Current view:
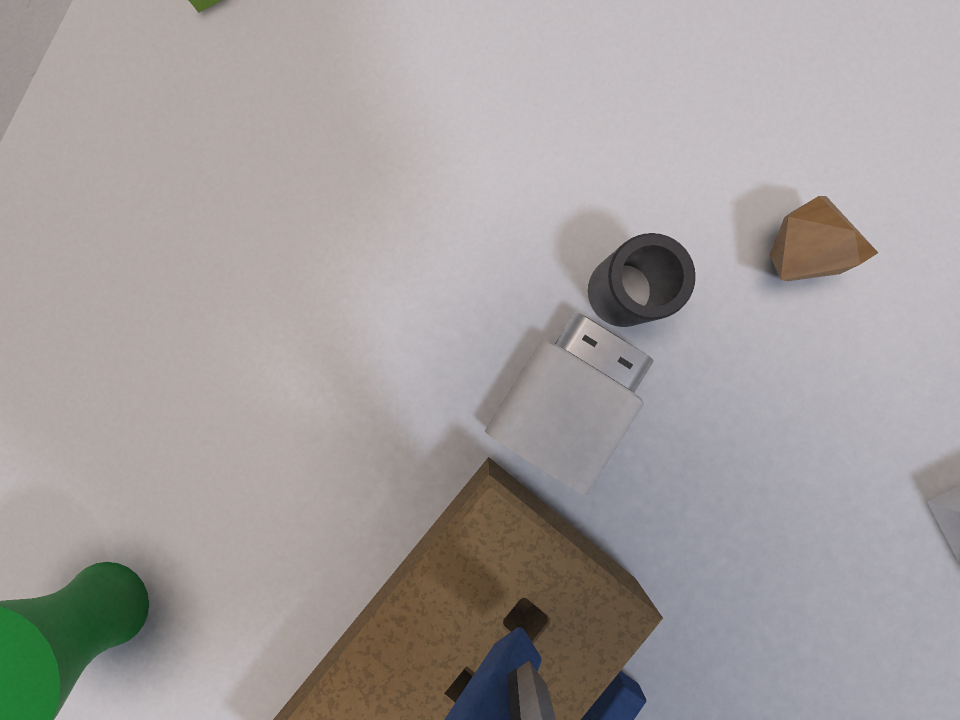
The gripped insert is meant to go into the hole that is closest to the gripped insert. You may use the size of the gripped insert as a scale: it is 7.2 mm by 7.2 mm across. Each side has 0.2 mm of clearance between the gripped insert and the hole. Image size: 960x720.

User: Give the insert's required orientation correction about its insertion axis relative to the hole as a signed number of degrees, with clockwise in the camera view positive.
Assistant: -14°
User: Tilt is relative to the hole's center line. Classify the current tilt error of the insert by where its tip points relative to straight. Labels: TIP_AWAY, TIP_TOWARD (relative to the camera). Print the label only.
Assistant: TIP_AWAY
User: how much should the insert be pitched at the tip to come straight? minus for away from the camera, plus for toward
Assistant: +12°
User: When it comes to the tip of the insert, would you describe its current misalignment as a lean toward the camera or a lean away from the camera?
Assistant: Away
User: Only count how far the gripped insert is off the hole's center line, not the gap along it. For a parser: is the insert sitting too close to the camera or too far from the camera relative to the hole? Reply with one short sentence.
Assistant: It is too close to the camera.
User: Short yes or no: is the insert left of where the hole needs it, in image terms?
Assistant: Yes
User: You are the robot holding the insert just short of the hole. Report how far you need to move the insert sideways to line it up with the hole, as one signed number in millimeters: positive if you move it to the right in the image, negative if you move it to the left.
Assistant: +2.5 mm
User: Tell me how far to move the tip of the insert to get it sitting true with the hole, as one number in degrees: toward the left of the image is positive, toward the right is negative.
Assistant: 13°
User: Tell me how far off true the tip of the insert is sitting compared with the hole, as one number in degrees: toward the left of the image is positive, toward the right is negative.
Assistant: -13°
